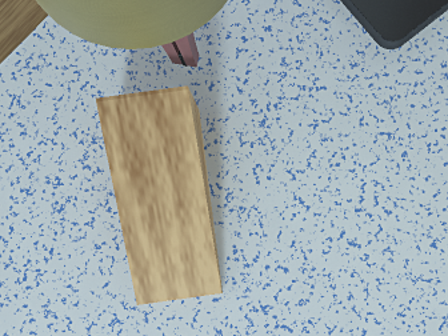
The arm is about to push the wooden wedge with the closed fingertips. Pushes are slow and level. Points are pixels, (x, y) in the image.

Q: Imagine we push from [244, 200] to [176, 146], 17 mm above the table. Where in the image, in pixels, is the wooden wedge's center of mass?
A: [161, 174]

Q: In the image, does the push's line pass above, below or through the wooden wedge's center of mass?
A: Above it

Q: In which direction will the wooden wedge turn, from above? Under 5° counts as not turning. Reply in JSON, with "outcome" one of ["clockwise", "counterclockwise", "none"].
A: {"outcome": "counterclockwise"}
